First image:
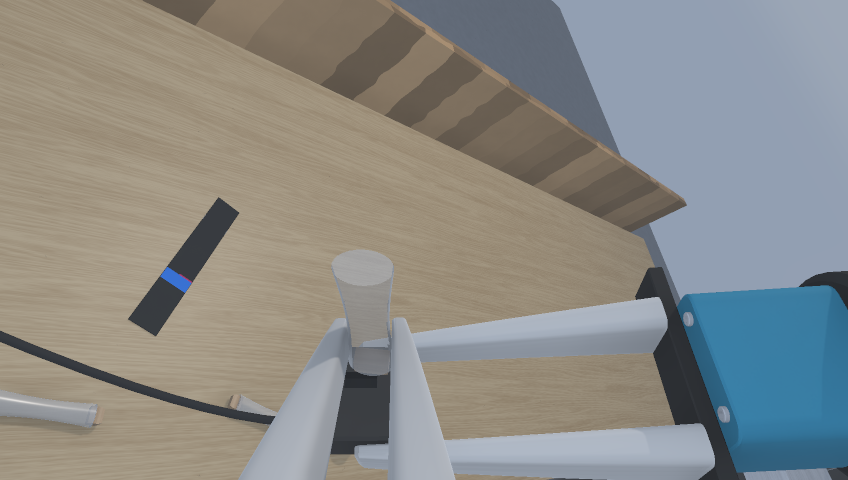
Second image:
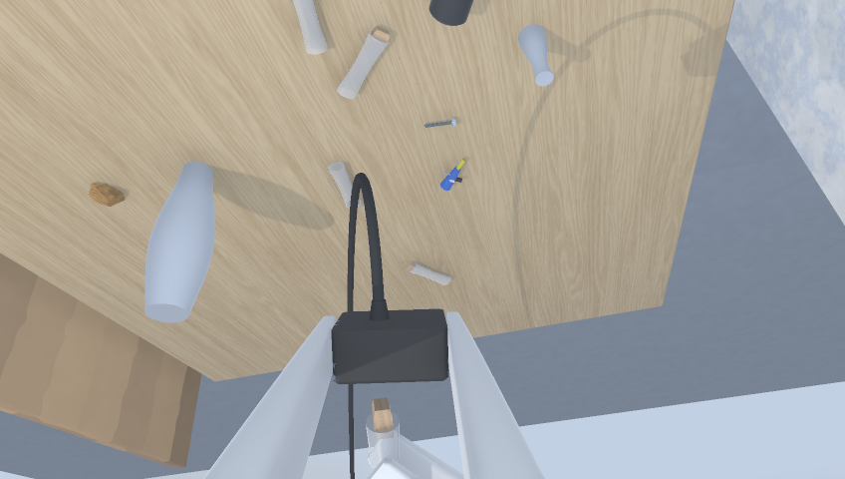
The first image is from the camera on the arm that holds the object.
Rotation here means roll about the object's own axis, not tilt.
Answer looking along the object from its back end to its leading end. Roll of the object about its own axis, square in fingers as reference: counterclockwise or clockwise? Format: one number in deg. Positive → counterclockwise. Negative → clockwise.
-7
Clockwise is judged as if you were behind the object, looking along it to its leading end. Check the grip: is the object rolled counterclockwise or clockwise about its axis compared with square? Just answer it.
Clockwise
